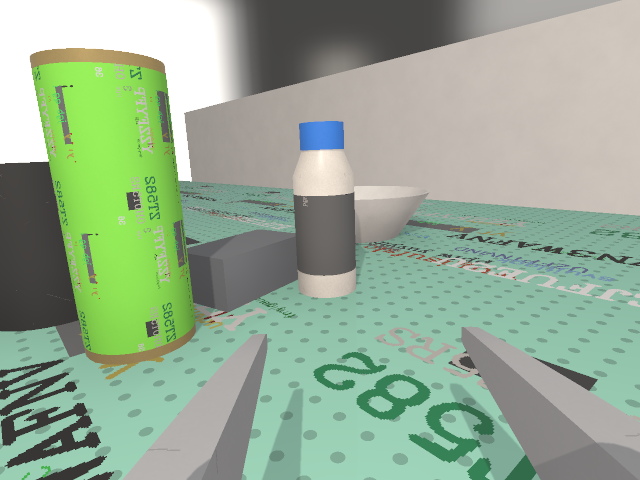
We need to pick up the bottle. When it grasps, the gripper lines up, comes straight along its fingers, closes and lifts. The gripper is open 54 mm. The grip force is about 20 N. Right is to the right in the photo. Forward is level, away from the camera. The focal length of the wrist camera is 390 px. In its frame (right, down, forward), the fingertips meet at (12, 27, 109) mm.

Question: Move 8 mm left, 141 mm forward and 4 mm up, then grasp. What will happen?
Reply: It slips out as the fingers close.
